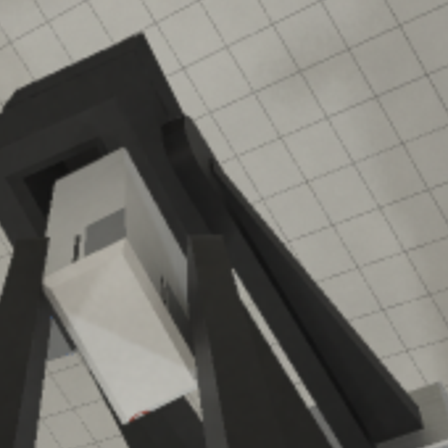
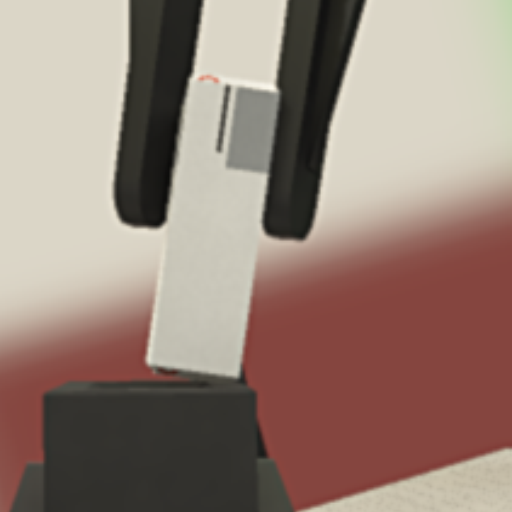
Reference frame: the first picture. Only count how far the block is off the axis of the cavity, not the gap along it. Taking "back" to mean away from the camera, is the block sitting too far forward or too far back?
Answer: too far forward
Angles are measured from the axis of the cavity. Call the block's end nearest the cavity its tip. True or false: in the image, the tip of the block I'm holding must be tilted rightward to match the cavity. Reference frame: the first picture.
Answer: True
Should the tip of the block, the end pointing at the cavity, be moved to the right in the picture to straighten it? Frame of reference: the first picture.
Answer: Yes
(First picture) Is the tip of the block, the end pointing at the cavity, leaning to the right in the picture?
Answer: No
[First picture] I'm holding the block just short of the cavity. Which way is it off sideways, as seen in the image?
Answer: Right.
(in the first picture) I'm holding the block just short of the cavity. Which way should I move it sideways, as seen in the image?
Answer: Left.
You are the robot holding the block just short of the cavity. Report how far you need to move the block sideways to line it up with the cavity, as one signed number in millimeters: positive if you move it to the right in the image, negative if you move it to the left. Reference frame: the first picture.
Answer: -3.6 mm
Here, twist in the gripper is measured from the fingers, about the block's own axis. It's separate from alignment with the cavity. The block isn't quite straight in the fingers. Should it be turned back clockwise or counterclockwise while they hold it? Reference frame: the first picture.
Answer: It should be turned back clockwise, 28 degrees.
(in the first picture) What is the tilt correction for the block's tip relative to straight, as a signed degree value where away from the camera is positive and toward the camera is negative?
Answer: -7°
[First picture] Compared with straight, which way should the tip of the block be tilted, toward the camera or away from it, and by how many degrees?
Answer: Toward the camera, 7°
